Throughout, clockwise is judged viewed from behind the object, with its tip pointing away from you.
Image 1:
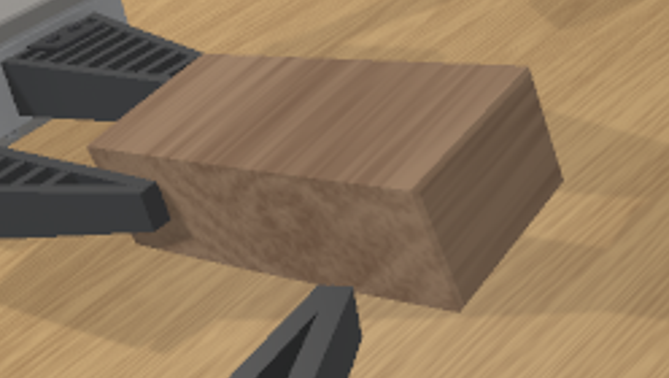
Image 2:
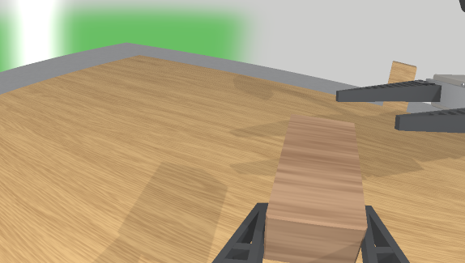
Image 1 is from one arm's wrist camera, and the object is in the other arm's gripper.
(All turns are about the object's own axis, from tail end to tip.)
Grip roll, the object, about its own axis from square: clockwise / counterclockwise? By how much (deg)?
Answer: 7° clockwise
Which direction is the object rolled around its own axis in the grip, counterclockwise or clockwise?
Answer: Clockwise
